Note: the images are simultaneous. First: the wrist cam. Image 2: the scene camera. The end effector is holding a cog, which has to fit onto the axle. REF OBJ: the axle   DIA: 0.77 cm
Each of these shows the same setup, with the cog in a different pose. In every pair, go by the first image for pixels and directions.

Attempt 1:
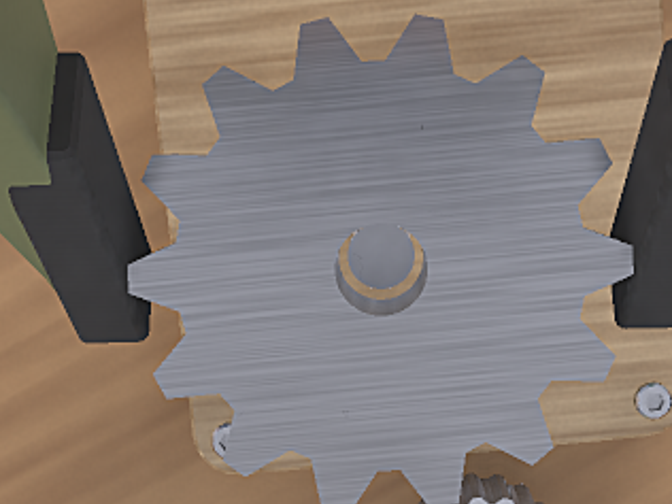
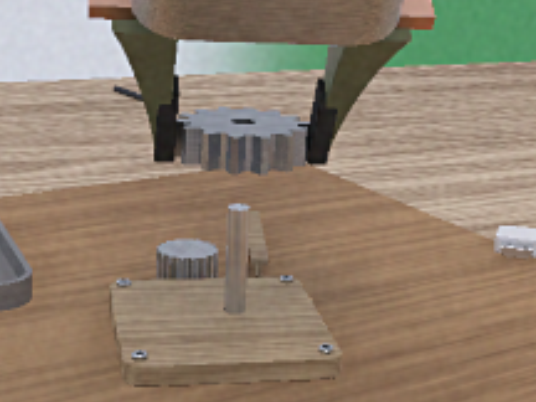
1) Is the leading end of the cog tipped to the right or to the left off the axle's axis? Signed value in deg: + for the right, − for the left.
0.0
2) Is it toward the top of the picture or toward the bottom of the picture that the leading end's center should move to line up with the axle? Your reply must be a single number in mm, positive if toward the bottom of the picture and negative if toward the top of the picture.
+1
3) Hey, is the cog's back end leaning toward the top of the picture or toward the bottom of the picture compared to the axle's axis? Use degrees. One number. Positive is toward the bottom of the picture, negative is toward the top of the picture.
0.0
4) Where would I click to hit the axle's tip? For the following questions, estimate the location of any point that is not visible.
x=381, y=255
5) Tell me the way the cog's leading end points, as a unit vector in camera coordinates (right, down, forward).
[-0.02, -0.13, 0.99]

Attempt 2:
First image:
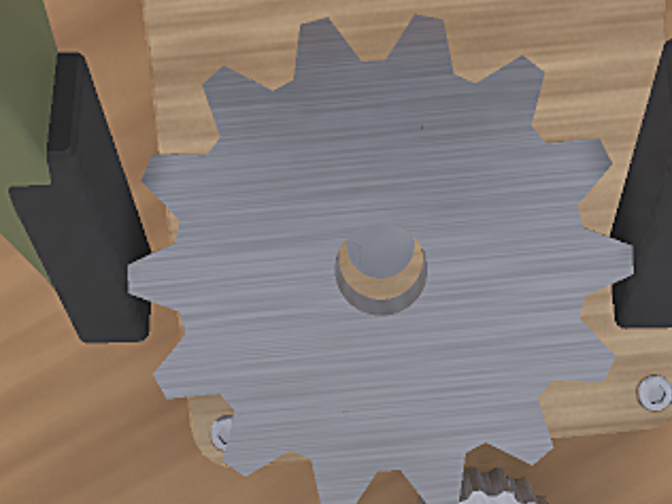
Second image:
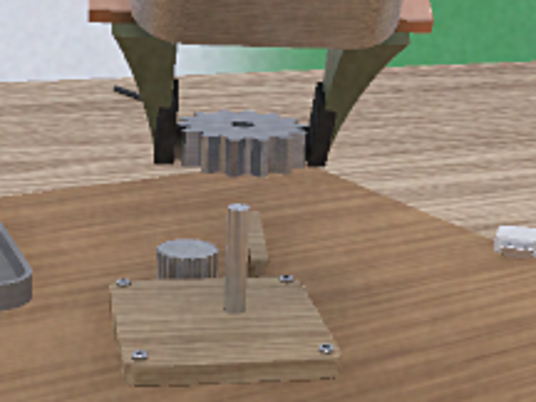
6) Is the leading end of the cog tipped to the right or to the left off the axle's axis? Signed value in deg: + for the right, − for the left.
0.0
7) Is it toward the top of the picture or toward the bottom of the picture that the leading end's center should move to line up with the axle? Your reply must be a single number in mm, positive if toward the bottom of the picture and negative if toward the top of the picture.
0
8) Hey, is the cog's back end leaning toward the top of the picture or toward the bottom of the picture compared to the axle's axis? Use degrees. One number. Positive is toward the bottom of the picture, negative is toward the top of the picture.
0.0
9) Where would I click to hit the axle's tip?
x=380, y=244
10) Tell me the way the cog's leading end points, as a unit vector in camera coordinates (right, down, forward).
[-0.02, -0.13, 0.99]
